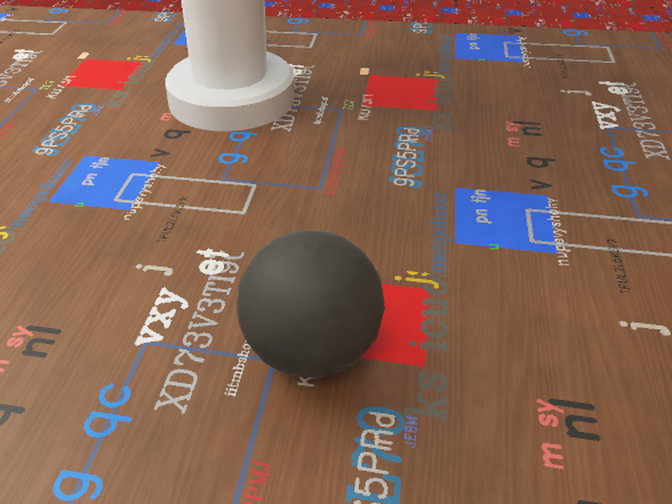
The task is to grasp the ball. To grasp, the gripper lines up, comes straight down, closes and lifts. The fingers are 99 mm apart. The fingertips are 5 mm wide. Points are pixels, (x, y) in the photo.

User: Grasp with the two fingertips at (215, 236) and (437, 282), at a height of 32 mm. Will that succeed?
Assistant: No
